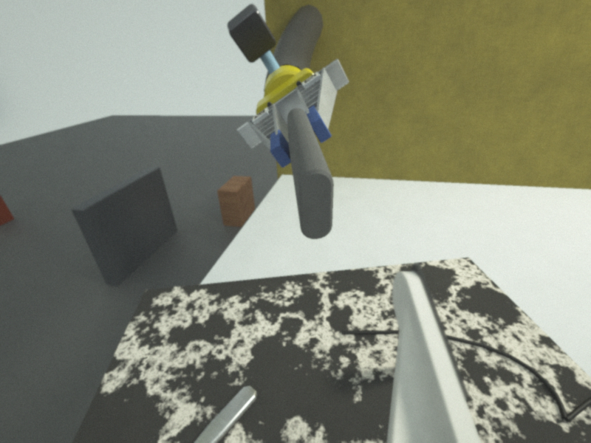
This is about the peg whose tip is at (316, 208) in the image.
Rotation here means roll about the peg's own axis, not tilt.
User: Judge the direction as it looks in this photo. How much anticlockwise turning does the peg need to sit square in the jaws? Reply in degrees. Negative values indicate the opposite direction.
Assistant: 30
